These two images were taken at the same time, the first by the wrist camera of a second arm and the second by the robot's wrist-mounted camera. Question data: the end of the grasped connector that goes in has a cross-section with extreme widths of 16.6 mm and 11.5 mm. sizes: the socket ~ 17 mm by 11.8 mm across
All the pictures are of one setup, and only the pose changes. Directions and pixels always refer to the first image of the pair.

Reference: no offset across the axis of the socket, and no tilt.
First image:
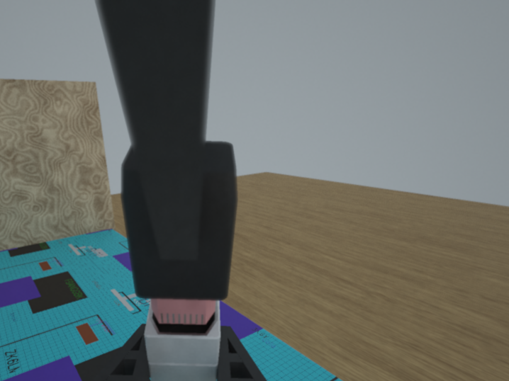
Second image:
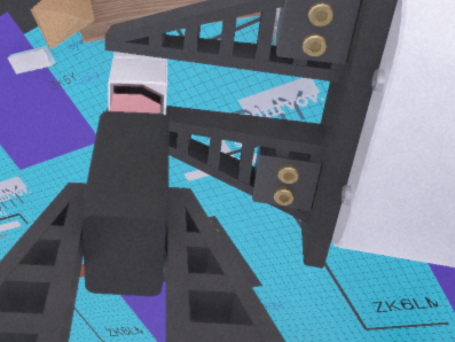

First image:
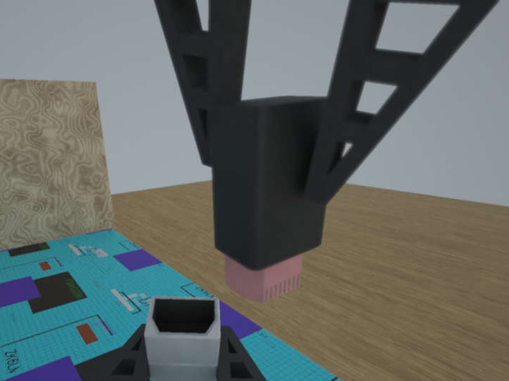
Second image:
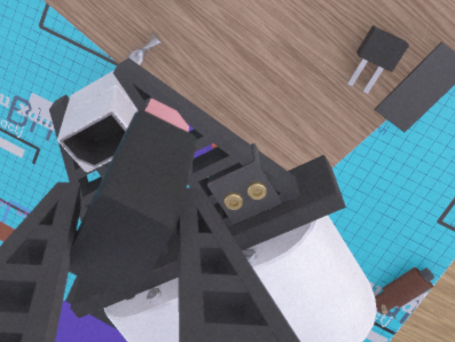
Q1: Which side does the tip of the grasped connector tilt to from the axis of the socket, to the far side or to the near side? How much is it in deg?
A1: Near side, 10°
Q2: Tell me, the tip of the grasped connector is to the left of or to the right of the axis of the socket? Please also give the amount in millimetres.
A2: Right, 20.5 mm
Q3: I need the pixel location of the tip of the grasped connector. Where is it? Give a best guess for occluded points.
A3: [265, 284]
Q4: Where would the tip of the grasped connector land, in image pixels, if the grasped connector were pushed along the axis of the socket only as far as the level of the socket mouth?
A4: [259, 315]

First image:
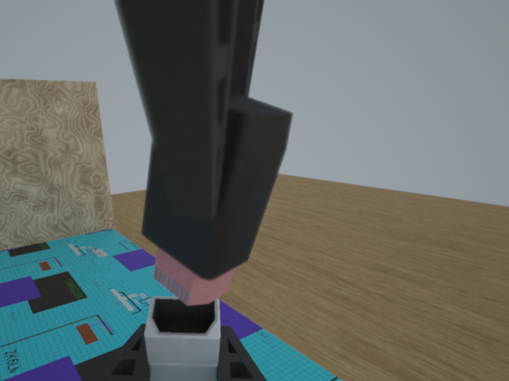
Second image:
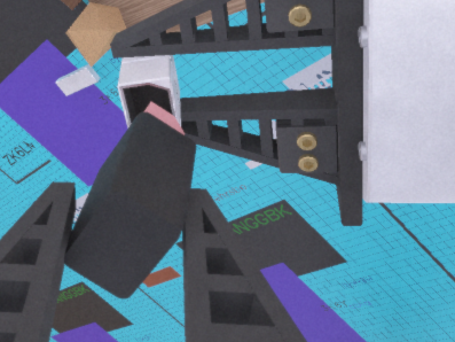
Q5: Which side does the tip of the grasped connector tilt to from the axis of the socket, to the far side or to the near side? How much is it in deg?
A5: Near side, 4°
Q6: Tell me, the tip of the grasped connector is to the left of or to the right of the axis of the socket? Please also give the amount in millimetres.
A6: Right, 0.8 mm
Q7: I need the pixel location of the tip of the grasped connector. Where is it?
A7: [186, 282]
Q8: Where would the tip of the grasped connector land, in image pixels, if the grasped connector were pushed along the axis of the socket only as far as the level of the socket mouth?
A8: [186, 319]

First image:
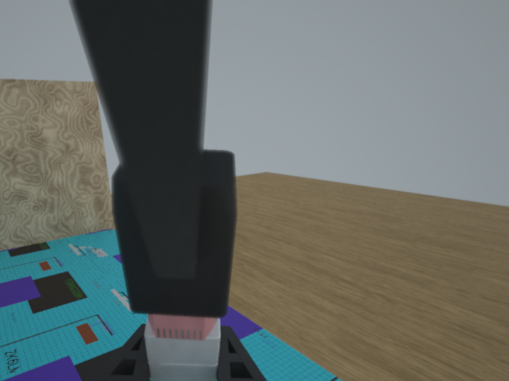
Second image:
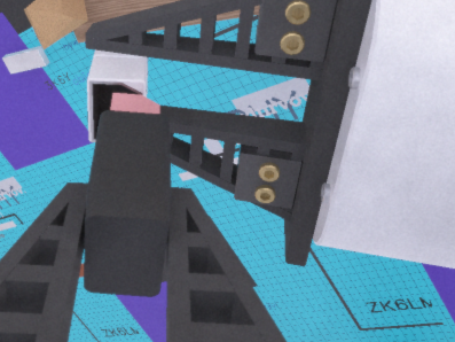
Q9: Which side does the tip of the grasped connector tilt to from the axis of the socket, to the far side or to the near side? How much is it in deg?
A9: Far side, 1°
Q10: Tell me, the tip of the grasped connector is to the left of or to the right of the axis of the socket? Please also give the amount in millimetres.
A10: Left, 0.4 mm
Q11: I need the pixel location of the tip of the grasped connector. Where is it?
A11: [182, 321]
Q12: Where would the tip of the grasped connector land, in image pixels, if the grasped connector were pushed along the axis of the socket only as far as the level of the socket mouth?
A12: [182, 329]

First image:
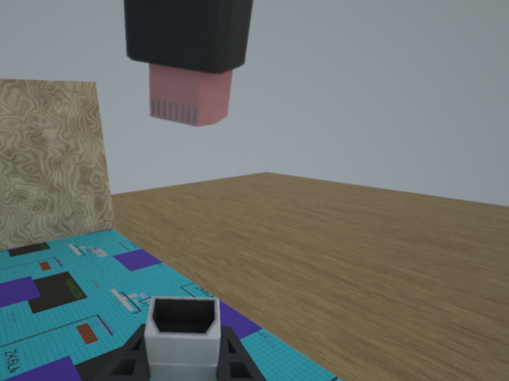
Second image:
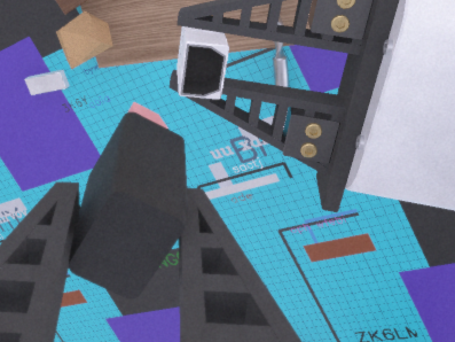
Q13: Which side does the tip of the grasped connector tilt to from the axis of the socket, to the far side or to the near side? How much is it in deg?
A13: Near side, 1°
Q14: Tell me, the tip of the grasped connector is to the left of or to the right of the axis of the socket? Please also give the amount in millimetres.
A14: Right, 0.9 mm
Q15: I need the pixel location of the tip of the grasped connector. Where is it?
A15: [184, 115]
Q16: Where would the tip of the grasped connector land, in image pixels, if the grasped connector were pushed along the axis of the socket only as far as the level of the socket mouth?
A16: [186, 267]

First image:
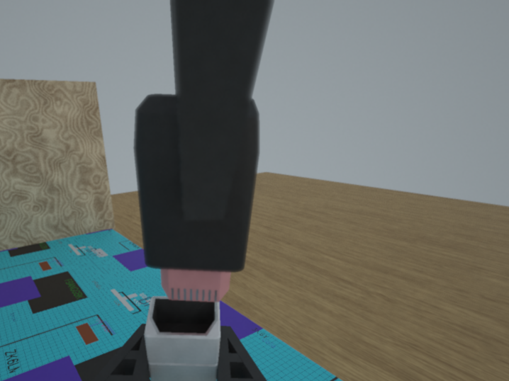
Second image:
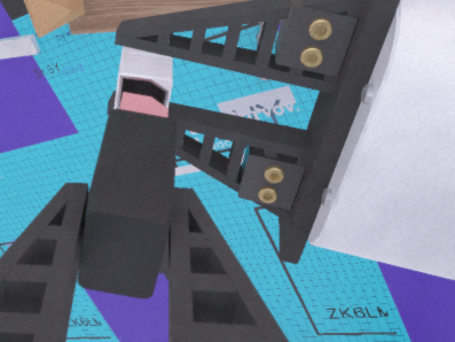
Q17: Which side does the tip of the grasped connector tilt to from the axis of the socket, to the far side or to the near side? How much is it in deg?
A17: Near side, 2°
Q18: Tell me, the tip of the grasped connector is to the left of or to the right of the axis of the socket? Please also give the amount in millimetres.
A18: Right, 3.1 mm
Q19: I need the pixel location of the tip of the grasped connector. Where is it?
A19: [195, 285]
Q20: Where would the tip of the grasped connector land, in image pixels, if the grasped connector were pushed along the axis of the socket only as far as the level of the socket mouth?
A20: [195, 316]
